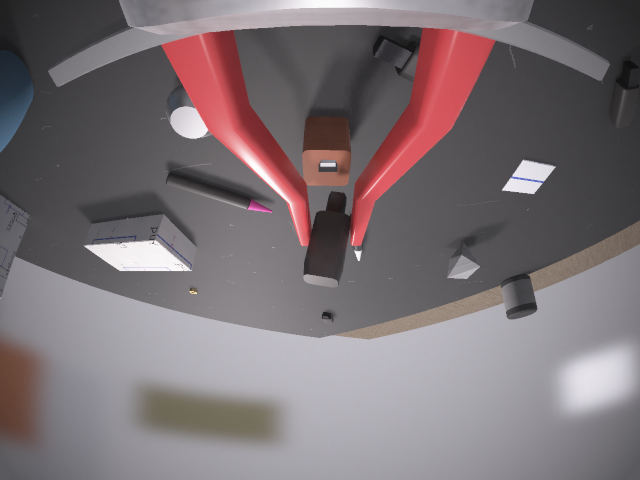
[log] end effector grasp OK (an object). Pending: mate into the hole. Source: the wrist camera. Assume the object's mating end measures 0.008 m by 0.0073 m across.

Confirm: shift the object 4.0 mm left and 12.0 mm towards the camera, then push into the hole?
Not yet. Swing the object's back end 10° right, pivoting on its tip. Roll it 2° clockwise, as seen from its back end. Then make that move, and slide it straight in.
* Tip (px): (337, 196)
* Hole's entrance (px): (328, 166)
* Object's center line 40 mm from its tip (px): (321, 279)
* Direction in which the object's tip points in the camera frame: [0.19, -0.85, 0.49]
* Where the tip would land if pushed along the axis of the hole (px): (337, 184)
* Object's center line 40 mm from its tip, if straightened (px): (339, 281)
